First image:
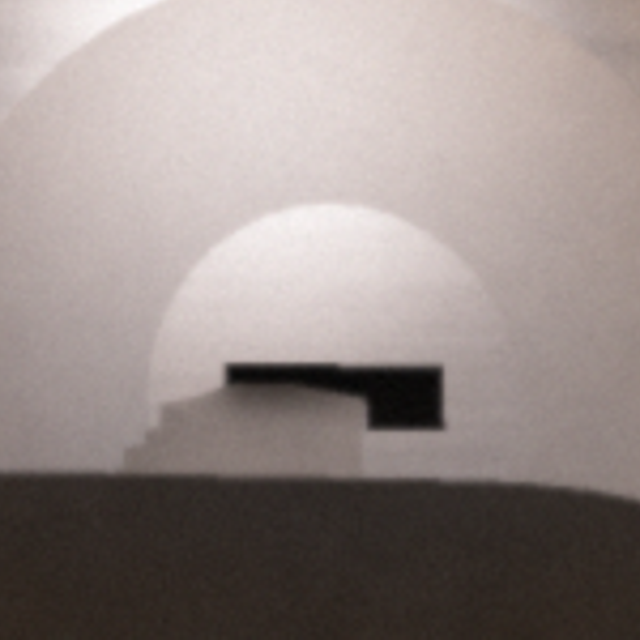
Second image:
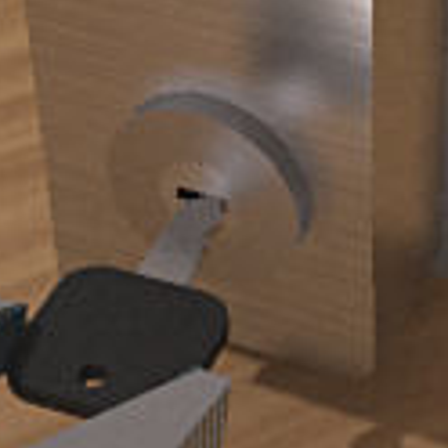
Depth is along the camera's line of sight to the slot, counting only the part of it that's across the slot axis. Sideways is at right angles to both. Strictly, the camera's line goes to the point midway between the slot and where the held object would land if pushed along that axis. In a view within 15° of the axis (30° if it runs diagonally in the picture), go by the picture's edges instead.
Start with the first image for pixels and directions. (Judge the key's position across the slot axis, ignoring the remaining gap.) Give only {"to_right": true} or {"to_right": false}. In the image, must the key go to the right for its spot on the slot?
{"to_right": true}
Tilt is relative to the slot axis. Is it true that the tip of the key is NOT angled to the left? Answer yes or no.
yes
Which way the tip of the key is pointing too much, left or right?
It points too much to the right.
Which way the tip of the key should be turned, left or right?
It should be turned to the left.
